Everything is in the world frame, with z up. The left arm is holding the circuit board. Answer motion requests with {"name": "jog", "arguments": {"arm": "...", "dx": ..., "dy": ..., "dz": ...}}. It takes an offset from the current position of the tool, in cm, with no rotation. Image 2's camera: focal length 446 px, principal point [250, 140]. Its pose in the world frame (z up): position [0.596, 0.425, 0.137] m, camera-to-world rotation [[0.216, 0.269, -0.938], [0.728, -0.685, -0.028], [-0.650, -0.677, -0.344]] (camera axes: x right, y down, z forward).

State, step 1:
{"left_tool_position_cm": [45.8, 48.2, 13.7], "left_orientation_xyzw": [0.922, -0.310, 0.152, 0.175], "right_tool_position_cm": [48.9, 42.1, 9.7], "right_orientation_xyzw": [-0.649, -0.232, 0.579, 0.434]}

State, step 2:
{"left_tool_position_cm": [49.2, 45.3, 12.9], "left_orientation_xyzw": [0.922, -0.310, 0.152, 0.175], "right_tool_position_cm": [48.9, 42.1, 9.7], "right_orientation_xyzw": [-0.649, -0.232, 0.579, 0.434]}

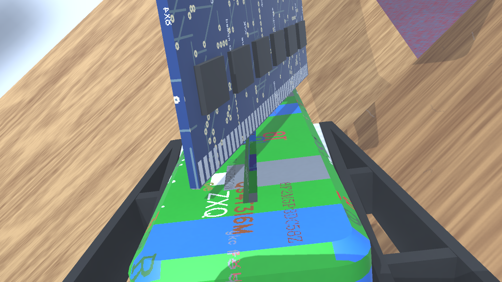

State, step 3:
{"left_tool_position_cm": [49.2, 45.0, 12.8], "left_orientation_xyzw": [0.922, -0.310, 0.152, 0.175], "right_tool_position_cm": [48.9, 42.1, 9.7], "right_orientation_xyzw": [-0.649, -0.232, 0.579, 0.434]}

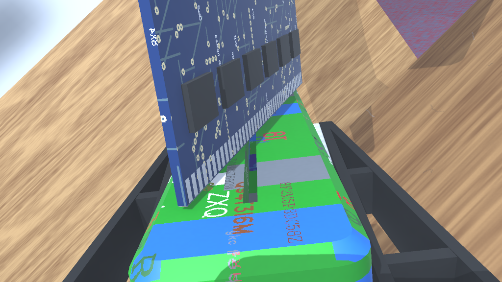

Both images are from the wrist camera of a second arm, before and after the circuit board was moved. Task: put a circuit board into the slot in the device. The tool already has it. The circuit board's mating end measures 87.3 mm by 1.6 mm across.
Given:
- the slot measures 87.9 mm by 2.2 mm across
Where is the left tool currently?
[49.2, 45.0, 12.8]
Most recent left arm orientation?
[0.922, -0.310, 0.152, 0.175]
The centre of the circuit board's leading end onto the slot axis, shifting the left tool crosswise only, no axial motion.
{"name": "jog", "arguments": {"arm": "left", "dx": -0.4, "dy": -0.2, "dz": 0.1}}
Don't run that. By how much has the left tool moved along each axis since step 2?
[0.0, -0.3, -0.1]
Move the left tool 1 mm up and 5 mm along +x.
{"name": "jog", "arguments": {"arm": "left", "dx": 0.5, "dy": 0.0, "dz": 0.1}}
